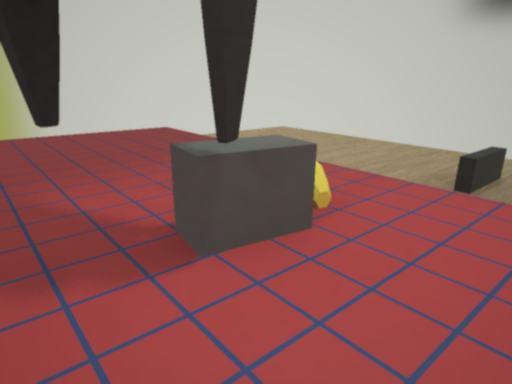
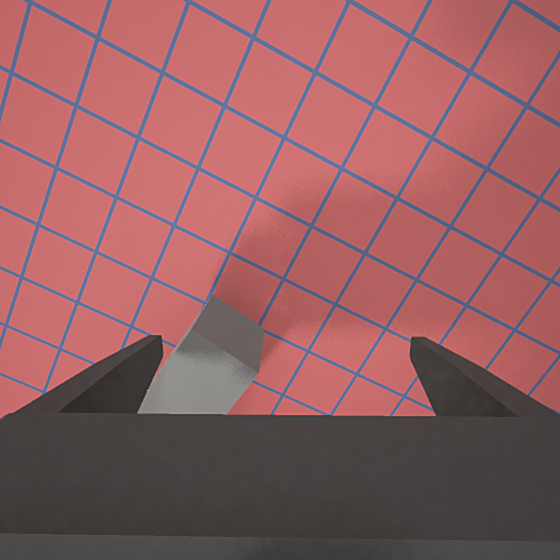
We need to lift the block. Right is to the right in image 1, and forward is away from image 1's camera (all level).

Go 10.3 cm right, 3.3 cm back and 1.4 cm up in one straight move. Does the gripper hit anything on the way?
No.
